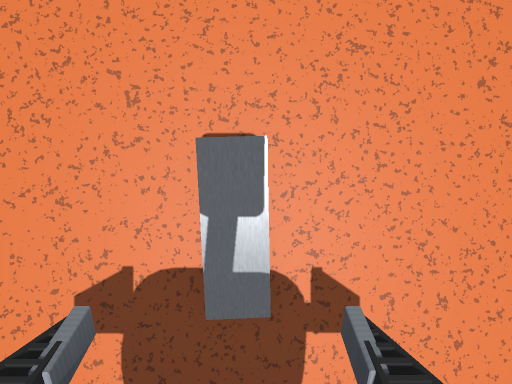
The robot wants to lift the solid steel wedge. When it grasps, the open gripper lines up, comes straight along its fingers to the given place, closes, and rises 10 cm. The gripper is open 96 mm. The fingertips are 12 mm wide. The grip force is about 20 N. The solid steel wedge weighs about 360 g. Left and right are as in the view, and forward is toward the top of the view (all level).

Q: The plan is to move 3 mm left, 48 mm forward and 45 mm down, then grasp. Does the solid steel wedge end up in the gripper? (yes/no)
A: yes

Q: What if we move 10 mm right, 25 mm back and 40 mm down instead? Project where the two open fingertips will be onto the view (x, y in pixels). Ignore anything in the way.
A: (148, 343) and (339, 343)

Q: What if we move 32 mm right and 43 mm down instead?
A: (195, 291) and (379, 291)

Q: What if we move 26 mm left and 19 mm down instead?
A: (54, 305) and (272, 306)

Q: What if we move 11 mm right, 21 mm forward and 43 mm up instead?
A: (61, 292) and (429, 292)
